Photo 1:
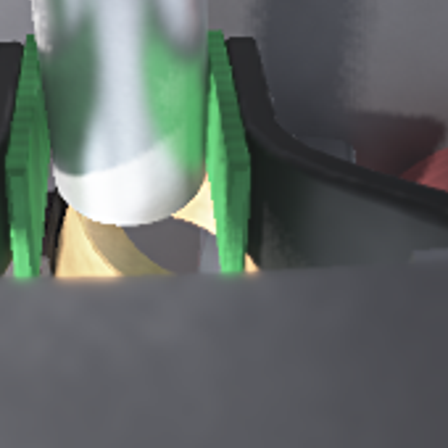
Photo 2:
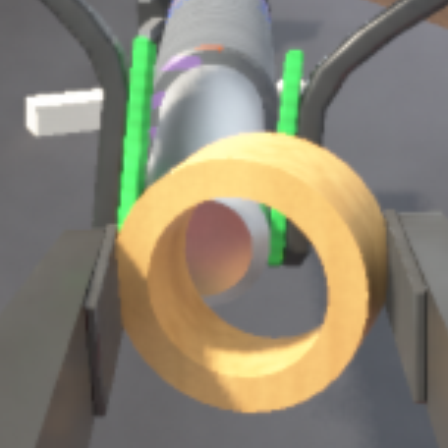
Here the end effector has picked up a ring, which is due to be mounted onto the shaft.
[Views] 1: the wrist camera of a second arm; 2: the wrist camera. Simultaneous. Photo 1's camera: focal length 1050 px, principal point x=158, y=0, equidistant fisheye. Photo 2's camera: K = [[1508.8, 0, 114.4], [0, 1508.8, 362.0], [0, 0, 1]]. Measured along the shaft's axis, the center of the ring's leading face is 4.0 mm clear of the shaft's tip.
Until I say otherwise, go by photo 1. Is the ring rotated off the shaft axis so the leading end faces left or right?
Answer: Right

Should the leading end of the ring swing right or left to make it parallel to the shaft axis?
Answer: Left

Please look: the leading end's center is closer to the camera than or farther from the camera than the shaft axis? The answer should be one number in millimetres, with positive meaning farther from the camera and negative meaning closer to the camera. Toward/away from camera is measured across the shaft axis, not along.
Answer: -1.0

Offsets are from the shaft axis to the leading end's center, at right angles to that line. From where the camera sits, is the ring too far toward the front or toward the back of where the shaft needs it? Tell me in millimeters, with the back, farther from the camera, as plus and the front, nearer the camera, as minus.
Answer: -1.0 mm
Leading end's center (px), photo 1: x=203, y=211
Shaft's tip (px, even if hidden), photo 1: x=131, y=181
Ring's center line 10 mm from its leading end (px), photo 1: x=176, y=268
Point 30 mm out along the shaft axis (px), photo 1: x=142, y=344
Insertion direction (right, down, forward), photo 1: [-0.03, -0.80, -0.60]
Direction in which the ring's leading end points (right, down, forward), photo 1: [0.26, -0.77, -0.58]
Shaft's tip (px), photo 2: x=201, y=248
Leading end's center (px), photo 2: x=268, y=255
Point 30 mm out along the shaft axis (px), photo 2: x=193, y=349
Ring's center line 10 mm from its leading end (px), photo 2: x=241, y=282
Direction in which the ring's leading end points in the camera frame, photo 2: [0.36, -0.35, 0.86]
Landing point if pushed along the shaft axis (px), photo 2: x=267, y=243
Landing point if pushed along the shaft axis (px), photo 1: x=203, y=186
